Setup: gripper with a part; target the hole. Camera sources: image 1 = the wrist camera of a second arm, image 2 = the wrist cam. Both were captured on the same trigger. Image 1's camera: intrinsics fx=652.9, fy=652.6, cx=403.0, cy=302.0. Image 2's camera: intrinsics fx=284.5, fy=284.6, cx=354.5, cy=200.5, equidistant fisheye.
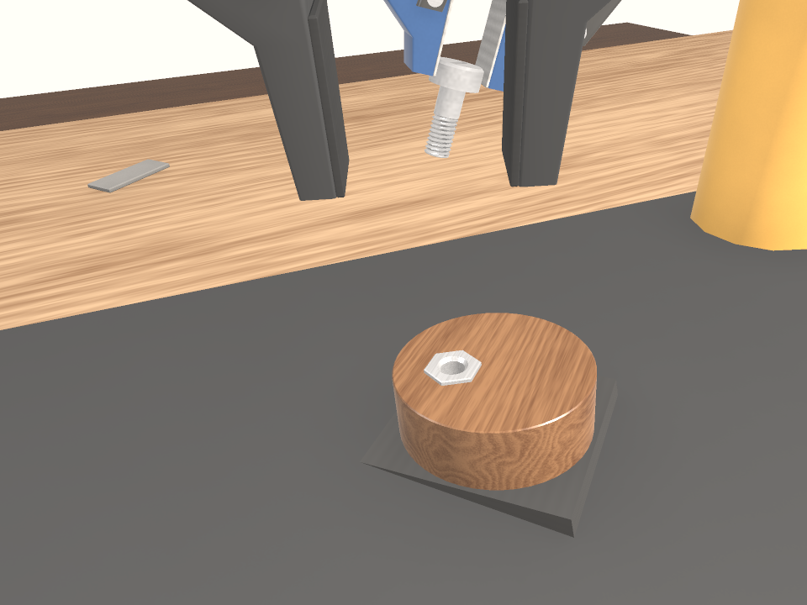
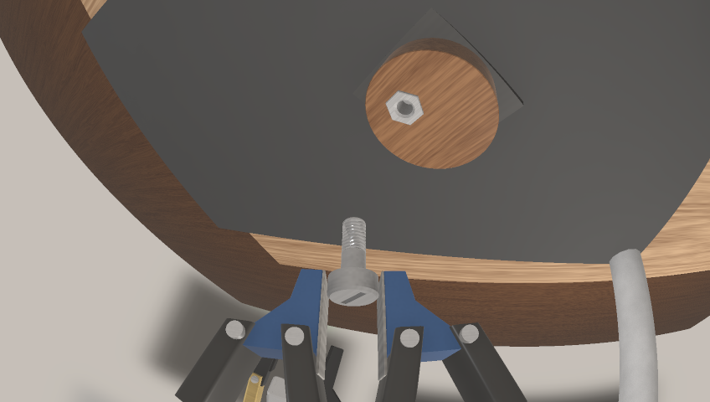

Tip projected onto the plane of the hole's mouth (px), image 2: (404, 110)
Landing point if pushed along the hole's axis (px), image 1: (453, 366)
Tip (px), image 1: (436, 154)
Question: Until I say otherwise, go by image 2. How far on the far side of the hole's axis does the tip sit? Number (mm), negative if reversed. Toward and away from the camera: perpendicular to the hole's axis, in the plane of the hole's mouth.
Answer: 0.9
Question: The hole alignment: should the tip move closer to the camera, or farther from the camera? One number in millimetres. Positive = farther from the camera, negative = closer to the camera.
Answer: -0.9
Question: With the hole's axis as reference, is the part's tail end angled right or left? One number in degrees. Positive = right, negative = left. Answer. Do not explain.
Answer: 18
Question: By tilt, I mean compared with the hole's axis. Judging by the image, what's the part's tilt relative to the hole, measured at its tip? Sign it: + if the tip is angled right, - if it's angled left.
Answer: -18°
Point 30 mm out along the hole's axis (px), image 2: (390, 138)
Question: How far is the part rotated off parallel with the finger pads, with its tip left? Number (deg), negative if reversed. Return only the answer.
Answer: 0
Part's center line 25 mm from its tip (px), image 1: (457, 70)
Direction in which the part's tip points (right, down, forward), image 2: [0.01, -0.75, 0.66]
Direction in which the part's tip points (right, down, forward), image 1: [-0.22, 0.87, 0.44]
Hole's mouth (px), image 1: (452, 365)
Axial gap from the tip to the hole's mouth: 80.2 mm
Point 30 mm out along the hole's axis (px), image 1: (446, 294)
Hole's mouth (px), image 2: (404, 108)
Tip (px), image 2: (354, 223)
